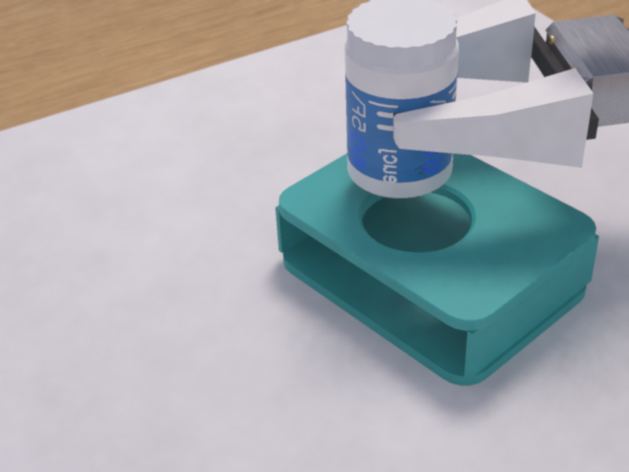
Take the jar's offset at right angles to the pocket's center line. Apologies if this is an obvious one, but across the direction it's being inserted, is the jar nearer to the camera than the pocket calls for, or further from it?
further
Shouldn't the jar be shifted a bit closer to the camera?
Yes
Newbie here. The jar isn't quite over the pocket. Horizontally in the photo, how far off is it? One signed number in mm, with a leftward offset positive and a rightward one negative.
+10 mm
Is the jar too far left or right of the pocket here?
left
